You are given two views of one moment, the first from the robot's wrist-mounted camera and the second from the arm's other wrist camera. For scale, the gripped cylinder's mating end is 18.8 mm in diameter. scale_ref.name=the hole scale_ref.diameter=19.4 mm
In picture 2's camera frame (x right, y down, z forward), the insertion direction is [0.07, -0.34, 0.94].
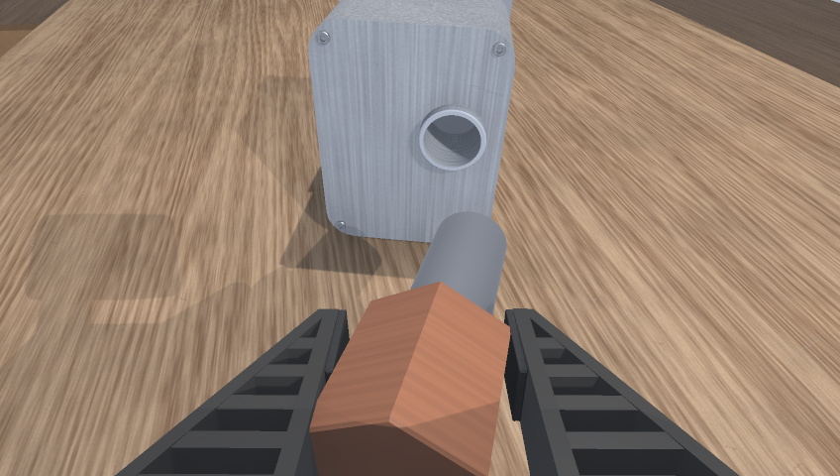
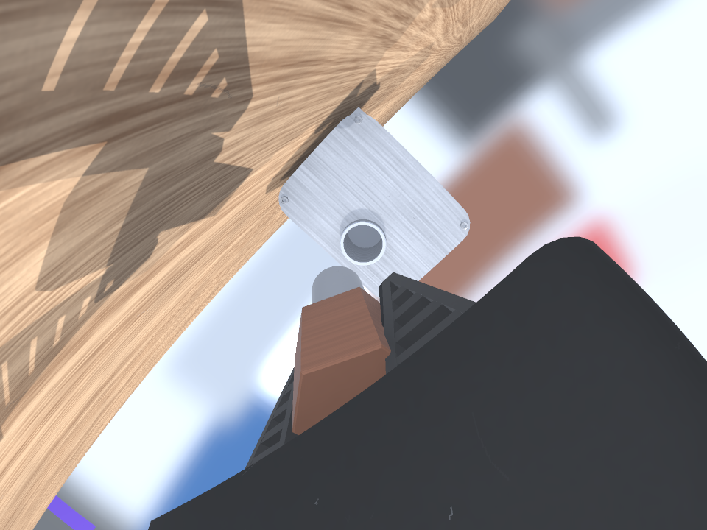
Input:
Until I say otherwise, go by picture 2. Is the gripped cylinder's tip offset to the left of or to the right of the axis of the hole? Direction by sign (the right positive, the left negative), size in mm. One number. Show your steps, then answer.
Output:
Tip at [337, 290], hole at [363, 244]
Gap along the axis ≈ 47.9 mm
Pushed straight in, it lands at [348, 250]
Its miss has a component of 12.7 px to the left
Scale that way ≈ 2.04 px/mm
Offset = 12.7 / 2.04 = 6.2 mm
Answer: -6.2

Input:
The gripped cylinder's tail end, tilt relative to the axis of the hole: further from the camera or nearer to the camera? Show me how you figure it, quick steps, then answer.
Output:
Tip at [337, 290]
50 mm back along its center line: [353, 365]
If it were straight, that would be at [314, 373]
The difference has a component of 14.0 px nearer to the camera
At about 3.21 px/mm, that's 14.0 / 3.21 = 4.4 mm
Its tail end leans asin(4.4 / 50) = 5° that way, so its tip points further from the camera
Answer: Nearer

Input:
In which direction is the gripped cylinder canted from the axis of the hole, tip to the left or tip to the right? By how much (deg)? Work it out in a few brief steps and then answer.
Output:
Tip at [337, 290]
50 mm back along its center line: [353, 365]
If it were straight, that would be at [314, 373]
The difference has a component of 36.7 px to the right
At about 4.13 px/mm, that's 36.7 / 4.13 = 8.9 mm
Its tail end leans asin(8.9 / 50) = 10° that way, so its tip points to the left
Answer: 10° left

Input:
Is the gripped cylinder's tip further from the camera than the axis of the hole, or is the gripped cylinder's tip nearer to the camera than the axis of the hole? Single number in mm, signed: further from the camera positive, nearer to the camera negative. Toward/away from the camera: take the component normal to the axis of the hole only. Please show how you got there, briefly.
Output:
Picture 2: tip at [337, 290], hole at [363, 244]
Picture 1: tip at [470, 243], hole at [452, 142]
Let g be the gap along the axis, d the offset away from picture 2's camera, and s the offset to the right in picture 2
s ≈ -6.3 mm
In picture 2 it looks 18.3 mm out along the axis: 0.29 g + 0.95 d + 0.06 s = 18.3
In picture 1 it looks 25.2 mm out along the axis: 0.48 g - 0.47 d - 0.74 s = 25.2
Solving: g = 47.8 mm, d = 5.1 mm
Answer: 5.1
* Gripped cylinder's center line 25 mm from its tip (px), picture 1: [450, 304]
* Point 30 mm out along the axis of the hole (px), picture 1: [446, 193]
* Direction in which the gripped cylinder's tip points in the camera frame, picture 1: [0.26, -0.53, 0.81]
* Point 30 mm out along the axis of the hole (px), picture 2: [359, 265]
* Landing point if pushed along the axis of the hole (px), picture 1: [473, 151]
